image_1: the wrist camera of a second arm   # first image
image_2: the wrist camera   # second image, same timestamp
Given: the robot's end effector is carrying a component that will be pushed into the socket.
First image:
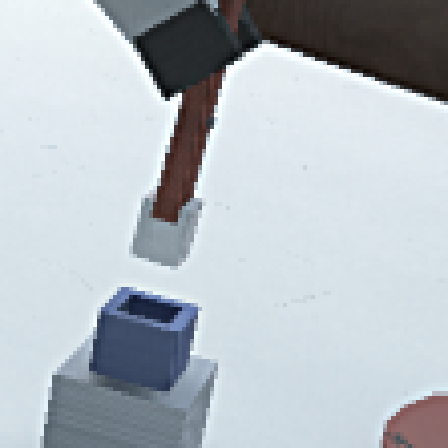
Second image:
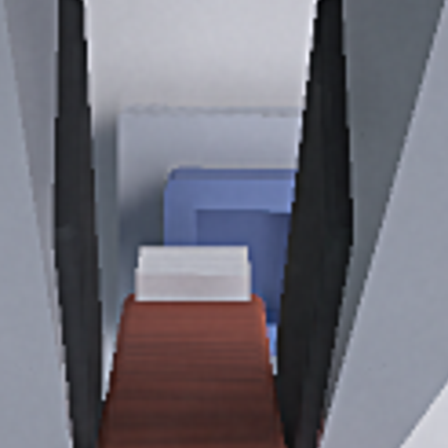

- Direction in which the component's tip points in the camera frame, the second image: [0.02, -0.39, 0.92]
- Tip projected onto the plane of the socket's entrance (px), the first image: (147, 318)
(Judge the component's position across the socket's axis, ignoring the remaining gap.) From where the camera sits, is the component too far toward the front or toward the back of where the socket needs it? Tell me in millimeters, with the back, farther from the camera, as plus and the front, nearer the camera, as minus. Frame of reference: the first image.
-5.6 mm
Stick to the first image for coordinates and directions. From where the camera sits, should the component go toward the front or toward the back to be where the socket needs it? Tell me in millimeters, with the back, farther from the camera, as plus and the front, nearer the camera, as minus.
+5.6 mm
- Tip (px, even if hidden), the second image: (193, 300)
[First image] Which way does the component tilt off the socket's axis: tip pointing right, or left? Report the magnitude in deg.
3° left
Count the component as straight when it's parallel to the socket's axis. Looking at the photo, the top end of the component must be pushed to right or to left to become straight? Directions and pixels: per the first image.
left
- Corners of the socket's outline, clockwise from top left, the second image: (195, 211), (307, 212), (303, 325), (193, 323)
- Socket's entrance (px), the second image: (249, 268)
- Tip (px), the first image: (159, 256)
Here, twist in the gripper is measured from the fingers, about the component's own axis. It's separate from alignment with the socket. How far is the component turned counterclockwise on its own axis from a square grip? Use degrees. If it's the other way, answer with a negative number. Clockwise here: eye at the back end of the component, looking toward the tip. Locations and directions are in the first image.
0
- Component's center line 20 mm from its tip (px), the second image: (192, 353)
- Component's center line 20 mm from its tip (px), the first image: (184, 159)
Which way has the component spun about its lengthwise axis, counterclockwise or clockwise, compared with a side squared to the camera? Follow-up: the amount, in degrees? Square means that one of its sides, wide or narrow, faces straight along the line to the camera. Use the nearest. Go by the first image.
Can't tell exactly from this view: probably between 35° clockwise and 4° counterclockwise. A closer look or another angle would help.
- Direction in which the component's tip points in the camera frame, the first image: [-0.25, 0.90, 0.35]
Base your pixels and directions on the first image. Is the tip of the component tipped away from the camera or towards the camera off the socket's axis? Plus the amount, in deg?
1° away
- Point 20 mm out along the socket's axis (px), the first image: (167, 214)
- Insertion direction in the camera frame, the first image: [-0.19, 0.92, 0.34]
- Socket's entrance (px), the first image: (150, 308)
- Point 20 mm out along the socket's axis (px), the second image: (255, 300)
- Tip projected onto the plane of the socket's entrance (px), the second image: (194, 279)
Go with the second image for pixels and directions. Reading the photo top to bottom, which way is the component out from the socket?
Toward the bottom
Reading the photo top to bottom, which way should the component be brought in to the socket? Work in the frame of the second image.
Toward the top
